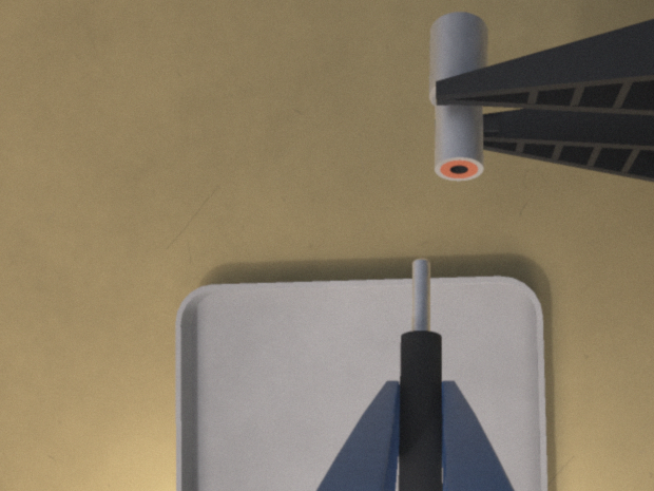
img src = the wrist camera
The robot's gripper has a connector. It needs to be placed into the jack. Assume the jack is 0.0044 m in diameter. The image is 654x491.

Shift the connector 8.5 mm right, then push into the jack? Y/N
No. Tilt the connector's rear end 3° farther from the camera, pivoting on its tip. Then make that move, and slide it straight in.
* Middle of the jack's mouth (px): (459, 169)
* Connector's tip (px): (421, 260)
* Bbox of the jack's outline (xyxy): [449, 165, 468, 173]
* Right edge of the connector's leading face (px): (427, 260)
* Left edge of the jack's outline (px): (449, 169)
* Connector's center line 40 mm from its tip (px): (420, 439)
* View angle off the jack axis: 62°
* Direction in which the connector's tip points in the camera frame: [0.01, -0.93, 0.36]
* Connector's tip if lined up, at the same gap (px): (459, 260)
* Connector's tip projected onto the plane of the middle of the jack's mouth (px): (423, 169)
